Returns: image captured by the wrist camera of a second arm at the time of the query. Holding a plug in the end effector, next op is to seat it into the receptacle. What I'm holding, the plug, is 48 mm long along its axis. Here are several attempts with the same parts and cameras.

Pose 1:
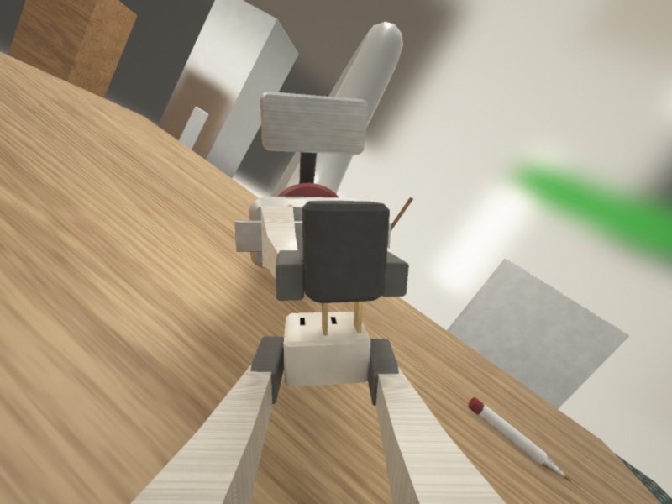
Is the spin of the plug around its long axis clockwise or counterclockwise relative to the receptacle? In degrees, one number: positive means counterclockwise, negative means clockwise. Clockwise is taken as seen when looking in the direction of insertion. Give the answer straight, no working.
3
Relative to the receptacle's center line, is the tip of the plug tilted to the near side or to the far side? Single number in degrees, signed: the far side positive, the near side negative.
0
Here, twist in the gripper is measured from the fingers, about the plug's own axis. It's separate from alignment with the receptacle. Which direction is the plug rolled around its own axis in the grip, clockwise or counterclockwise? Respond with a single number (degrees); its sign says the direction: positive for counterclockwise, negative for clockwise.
0
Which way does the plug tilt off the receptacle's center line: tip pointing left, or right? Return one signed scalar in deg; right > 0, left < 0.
0
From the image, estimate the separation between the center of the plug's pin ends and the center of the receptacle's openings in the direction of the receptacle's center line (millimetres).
0.2

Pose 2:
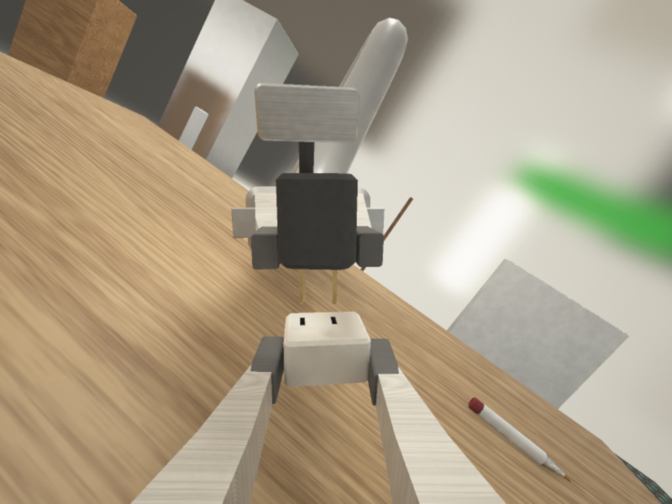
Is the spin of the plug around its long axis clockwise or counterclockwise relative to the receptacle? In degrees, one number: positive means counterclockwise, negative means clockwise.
-9
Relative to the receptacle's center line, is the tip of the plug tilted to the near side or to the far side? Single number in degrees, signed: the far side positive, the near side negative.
-1
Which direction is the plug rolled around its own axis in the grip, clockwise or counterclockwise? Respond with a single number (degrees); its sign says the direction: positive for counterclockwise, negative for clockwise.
-9
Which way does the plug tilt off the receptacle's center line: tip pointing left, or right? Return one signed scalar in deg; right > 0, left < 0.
1
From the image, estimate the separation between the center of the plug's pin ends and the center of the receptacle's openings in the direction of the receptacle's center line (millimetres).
9.3

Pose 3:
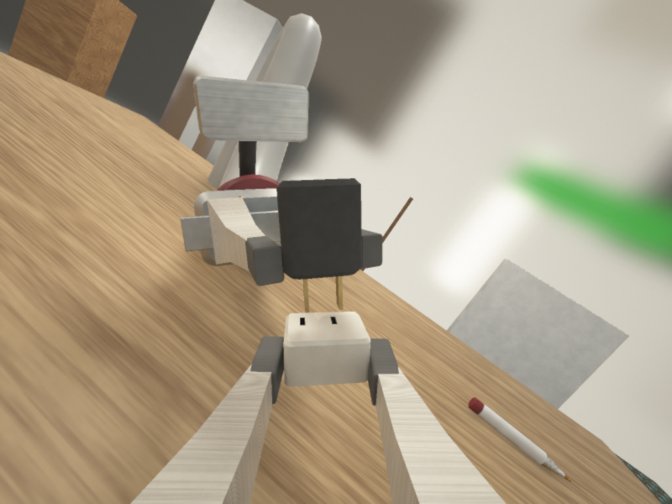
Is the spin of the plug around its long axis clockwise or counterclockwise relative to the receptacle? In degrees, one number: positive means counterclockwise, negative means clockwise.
2
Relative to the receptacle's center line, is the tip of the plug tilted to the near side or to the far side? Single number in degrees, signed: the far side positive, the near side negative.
1
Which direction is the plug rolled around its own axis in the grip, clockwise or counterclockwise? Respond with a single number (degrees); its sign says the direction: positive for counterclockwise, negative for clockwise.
-15
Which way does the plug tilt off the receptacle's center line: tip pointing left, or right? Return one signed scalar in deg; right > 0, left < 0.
3
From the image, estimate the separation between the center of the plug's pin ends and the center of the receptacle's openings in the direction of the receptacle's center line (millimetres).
7.5
